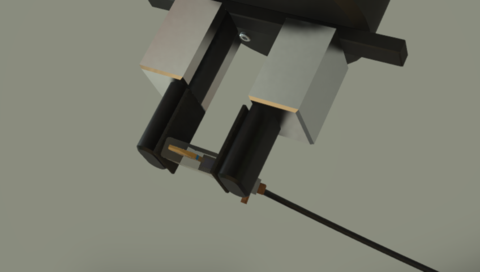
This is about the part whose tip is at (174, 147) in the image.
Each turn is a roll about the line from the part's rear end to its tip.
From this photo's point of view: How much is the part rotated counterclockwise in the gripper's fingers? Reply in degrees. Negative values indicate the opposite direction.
-1

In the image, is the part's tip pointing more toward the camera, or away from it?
toward

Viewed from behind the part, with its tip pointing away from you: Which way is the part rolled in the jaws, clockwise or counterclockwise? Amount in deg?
1° counterclockwise
